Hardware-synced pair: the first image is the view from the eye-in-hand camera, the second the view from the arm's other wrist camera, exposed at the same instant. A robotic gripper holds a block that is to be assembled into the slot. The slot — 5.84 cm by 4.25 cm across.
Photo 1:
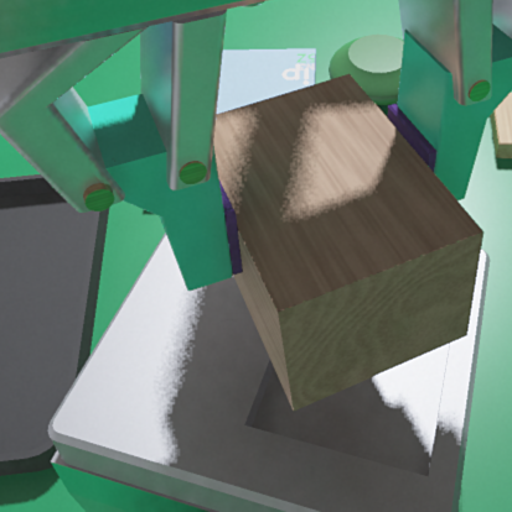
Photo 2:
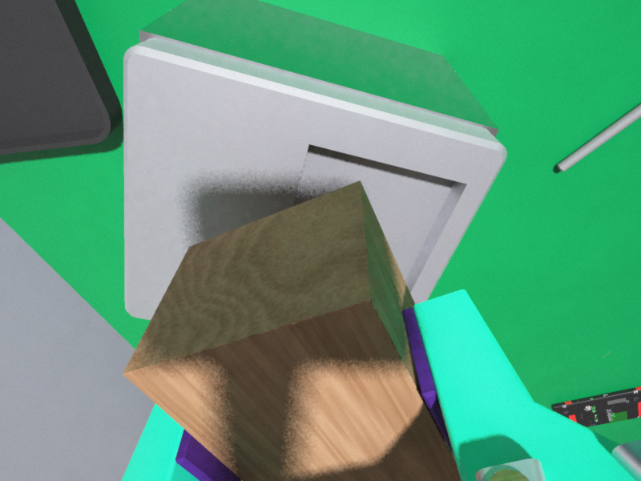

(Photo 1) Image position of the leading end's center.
[327, 274]
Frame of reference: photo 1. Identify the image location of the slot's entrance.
[363, 341]
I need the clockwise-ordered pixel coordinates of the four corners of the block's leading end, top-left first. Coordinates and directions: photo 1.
[210, 223], [352, 174], [467, 336], [293, 411]
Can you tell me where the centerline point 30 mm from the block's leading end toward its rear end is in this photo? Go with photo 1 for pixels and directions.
[320, 182]
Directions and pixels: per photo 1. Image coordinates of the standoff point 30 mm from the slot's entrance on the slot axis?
[368, 265]
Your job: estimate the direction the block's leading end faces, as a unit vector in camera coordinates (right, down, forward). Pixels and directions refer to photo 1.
[0.06, 0.74, 0.67]
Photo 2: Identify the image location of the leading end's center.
[325, 307]
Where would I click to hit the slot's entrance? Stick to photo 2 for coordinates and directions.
[355, 254]
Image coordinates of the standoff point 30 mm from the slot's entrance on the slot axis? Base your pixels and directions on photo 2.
[365, 331]
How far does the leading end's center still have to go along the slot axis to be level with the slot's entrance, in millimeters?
24.0 mm
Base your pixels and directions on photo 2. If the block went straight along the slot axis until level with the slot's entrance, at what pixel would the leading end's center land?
[323, 249]
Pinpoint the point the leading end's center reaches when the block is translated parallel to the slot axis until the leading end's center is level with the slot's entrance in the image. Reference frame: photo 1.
[327, 334]
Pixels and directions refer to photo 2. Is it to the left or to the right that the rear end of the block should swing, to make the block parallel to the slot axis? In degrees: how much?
right, 3 degrees
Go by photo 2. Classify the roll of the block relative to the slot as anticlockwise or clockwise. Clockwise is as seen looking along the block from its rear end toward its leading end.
anticlockwise
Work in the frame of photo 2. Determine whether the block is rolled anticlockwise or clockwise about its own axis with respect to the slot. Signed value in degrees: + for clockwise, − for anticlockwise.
-40
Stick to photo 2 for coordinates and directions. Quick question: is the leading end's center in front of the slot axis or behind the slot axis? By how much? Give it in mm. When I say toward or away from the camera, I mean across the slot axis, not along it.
in front, 2.9 mm
